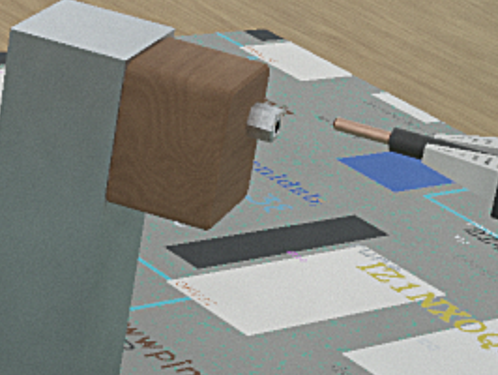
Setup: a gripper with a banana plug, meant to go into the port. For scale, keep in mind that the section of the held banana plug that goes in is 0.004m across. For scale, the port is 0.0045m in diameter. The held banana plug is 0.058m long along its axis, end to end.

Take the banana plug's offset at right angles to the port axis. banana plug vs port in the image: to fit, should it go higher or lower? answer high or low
low
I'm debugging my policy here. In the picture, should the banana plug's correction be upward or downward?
Downward
